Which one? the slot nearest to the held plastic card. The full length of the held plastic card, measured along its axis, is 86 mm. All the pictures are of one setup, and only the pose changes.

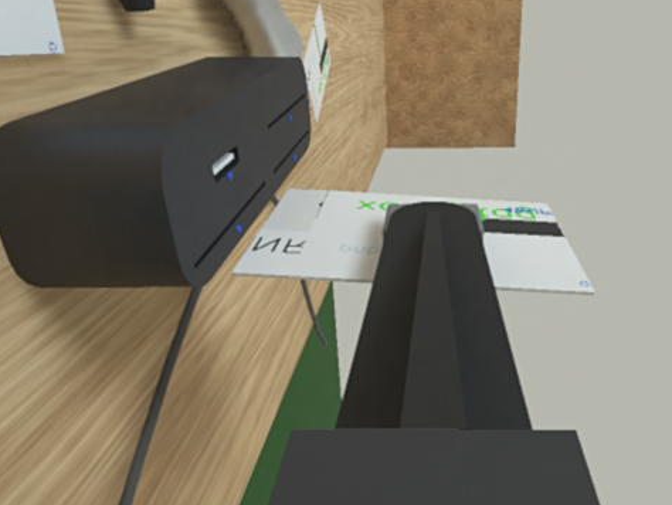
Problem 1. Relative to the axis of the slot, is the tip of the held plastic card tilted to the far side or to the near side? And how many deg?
Near side, 2°
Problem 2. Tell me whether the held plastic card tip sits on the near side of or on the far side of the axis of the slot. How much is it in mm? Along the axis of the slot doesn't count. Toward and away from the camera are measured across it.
Far side, 3 mm
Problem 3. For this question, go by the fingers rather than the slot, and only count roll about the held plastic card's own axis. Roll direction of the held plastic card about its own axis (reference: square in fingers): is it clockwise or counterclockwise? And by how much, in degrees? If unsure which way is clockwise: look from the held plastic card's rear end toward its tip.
0°

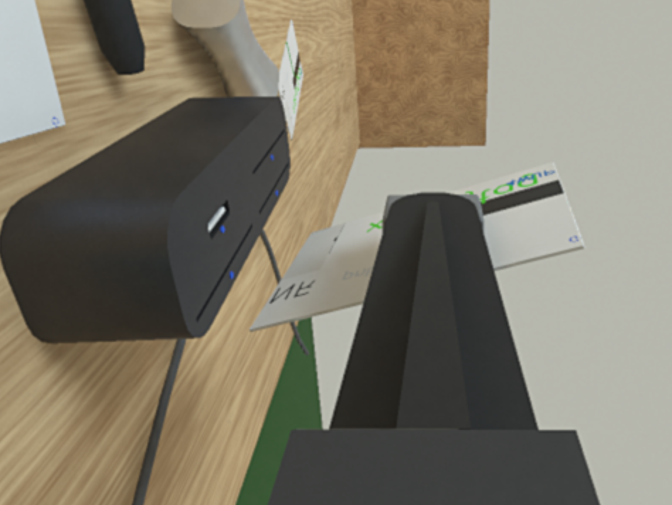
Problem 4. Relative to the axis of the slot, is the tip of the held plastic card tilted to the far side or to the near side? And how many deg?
Far side, 17°
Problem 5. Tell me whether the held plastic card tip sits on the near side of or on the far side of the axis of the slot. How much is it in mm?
Far side, 2 mm
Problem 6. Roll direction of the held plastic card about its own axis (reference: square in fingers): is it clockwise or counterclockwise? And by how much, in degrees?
Counterclockwise, 1°
